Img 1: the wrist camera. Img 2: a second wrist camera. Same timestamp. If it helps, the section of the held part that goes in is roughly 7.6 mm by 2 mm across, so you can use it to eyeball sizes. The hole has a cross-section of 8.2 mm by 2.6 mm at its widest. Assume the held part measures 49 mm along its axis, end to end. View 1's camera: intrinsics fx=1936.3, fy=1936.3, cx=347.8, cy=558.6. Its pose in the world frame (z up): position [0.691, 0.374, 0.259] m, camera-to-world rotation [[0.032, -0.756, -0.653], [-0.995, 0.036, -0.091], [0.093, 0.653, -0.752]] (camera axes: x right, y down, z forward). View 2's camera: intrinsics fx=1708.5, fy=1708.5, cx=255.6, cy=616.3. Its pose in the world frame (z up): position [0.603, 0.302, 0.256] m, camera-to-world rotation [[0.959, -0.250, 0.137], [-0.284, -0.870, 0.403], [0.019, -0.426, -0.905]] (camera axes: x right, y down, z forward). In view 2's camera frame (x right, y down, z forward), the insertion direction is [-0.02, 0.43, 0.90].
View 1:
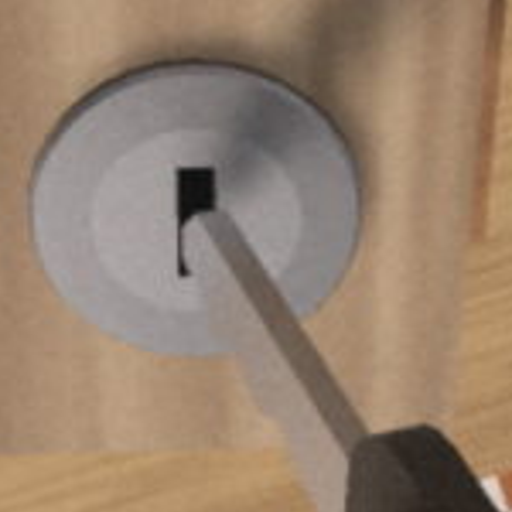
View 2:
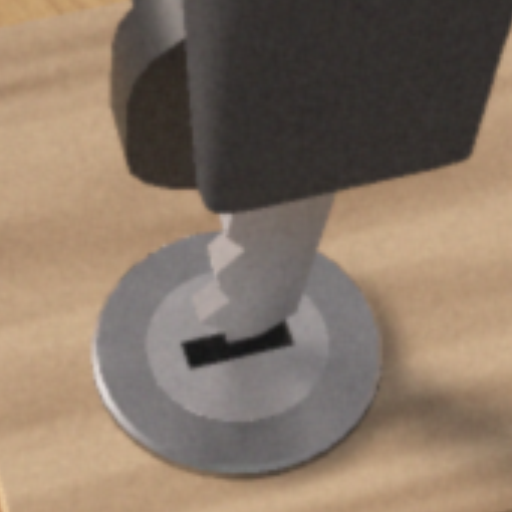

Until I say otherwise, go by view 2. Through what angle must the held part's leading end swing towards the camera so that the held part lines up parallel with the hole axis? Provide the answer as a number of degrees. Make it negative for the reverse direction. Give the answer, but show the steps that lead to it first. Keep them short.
If it were straight, the held part would be seen about 35° from end-on
It's seen about 20° from end-on
Its tail end leans 35 - 20 = 15° nearer to the camera, so its leading end points further from the camera
Answer: 15
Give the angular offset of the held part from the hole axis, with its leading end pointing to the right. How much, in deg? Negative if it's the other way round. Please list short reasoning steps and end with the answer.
Leading end at (238, 326)
20 mm back along its center line: (264, 217)
If it were straight, that would be at (241, 142)
The difference has a component of 23.8 px to the right
At about 16.02 px/mm, that's 23.8 / 16.02 = 1.5 mm
Its tail end leans asin(1.5 / 20) = 4° that way, so its leading end points to the left
Answer: -4
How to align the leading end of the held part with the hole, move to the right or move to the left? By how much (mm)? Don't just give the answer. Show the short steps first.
Leading end at (238, 326), hole at (237, 343)
Gap along the axis ≈ 2.2 mm
Pushed straight in, it lands at (238, 343)
Its miss has a component of 0.9 px to the right
Scale that way ≈ 13.4 px/mm
Offset = 0.9 / 13.4 = 0.1 mm
Answer: 0.1 mm left
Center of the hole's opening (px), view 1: (196, 222)
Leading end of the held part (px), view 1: (197, 240)
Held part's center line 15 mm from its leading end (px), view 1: (276, 369)
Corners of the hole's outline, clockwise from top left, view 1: (175, 167), (215, 166), (217, 276), (178, 277)
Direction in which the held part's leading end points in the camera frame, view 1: [-0.36, -0.62, 0.69]
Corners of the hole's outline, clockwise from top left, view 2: (179, 342), (285, 317), (295, 345), (189, 370)
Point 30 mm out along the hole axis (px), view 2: (242, 52)
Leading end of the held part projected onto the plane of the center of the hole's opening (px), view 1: (196, 221)
